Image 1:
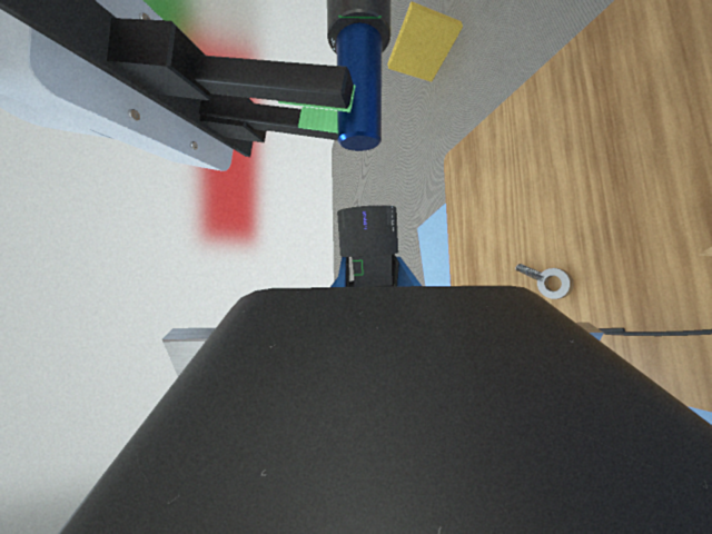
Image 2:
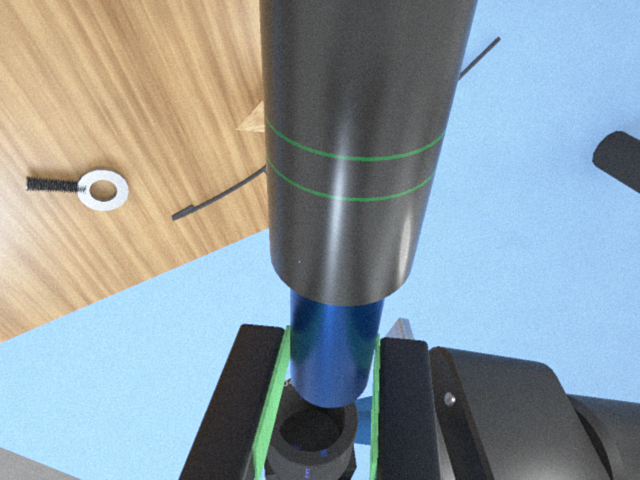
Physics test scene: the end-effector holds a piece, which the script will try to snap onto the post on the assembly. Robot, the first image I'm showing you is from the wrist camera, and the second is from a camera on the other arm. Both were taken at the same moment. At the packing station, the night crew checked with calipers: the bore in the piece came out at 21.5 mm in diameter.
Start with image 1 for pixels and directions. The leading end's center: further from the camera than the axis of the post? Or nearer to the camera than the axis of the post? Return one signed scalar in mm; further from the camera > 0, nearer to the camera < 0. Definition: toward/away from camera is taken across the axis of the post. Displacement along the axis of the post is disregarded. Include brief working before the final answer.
Image 1: leading end at (366, 209), post at (359, 144)
Image 2: leading end at (311, 416), post at (329, 373)
Let g be the gap along the axis, d the offset away from image 1's camera, and s the offset to the right in image 1
s ≈ 3.3 mm
In image 1 it looks 29.1 mm out along the axis: 0.94 g + 0.35 d = 29.1
In image 2 it looks -4.3 mm across the axis (right is positive): -0.99 d - 0.15 s = -4.3
Solving: g = 29.5 mm, d = 3.8 mm
So: 3.8

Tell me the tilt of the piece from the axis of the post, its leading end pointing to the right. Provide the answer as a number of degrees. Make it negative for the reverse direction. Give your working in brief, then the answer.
Leading end at (366, 209)
30 mm back along its center line: (370, 269)
If it were straight, that would be at (366, 269)
The difference has a component of 3.2 px to the right
At about 1.97 px/mm, that's 3.2 / 1.97 = 1.6 mm
Its back end leans asin(1.6 / 30) = 3° that way, so its leading end points to the left
So: -3

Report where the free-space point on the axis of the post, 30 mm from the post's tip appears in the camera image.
(359, 209)

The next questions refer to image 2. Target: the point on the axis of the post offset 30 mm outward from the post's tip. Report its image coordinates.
(324, 426)

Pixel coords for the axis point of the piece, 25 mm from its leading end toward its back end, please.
(308, 447)

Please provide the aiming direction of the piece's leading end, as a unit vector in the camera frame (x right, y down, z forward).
[0.05, -0.69, -0.72]

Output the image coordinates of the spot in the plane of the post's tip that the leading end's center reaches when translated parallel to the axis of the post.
(314, 362)

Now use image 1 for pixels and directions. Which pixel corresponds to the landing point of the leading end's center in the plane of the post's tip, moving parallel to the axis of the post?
(366, 147)

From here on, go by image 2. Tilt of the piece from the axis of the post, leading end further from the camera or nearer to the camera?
Nearer
